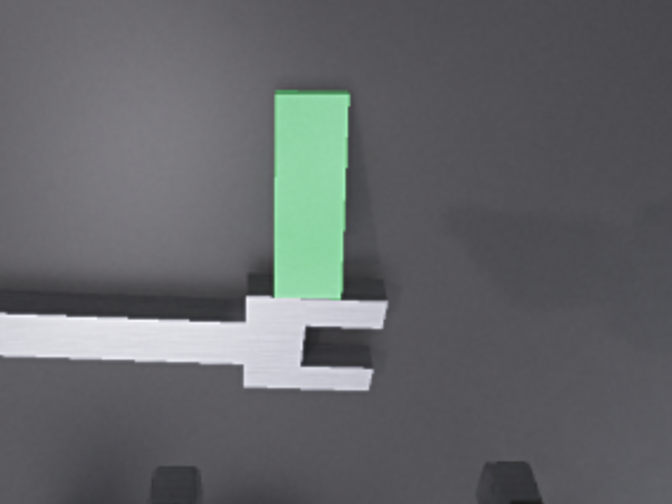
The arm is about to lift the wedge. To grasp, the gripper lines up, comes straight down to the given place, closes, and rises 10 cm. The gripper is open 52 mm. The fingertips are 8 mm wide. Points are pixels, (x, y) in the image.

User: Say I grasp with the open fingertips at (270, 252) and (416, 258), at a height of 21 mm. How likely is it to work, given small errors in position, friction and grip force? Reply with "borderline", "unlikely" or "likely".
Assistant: borderline
